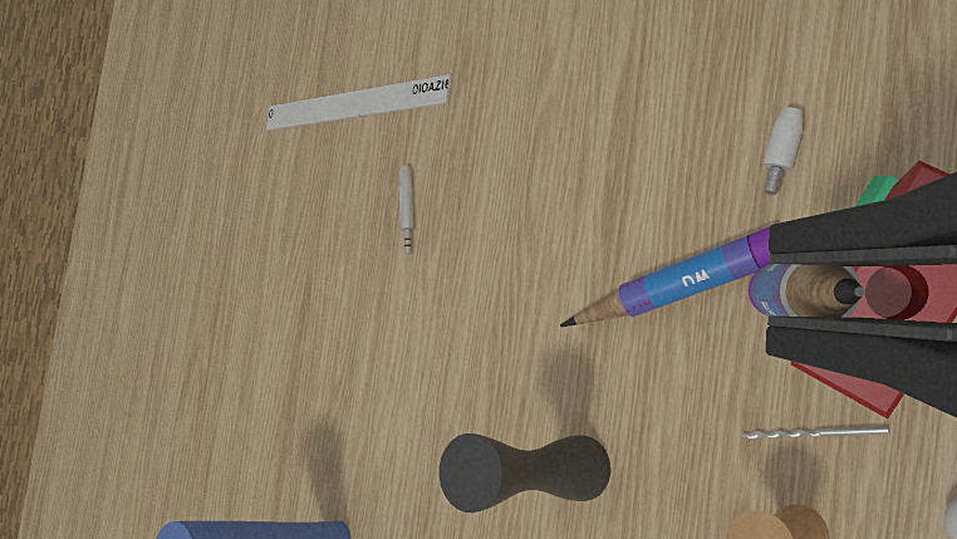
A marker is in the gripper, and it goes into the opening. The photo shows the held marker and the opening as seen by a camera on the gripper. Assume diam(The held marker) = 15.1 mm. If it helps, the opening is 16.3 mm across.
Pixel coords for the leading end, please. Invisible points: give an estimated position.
(776, 290)
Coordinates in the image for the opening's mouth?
(896, 292)
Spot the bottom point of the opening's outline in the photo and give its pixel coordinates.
(896, 320)
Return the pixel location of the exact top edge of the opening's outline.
(896, 263)
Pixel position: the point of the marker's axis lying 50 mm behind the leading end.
(805, 290)
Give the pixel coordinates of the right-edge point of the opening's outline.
(928, 292)
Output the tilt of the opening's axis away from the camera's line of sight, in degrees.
6°
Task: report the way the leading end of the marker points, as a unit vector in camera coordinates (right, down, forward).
[0.23, -0.02, 0.97]
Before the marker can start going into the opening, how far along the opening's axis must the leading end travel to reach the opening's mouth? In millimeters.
Can't tell exactly when looking along the axis: about 9 to 37 mm. A side view would help.
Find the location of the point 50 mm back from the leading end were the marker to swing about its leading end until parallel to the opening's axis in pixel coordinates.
(773, 289)
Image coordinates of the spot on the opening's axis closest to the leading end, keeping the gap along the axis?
(905, 292)
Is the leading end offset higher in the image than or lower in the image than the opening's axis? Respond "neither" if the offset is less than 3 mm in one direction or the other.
neither
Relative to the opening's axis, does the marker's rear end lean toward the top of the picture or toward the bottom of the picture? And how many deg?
0°
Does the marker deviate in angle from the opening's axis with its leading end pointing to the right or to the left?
Left
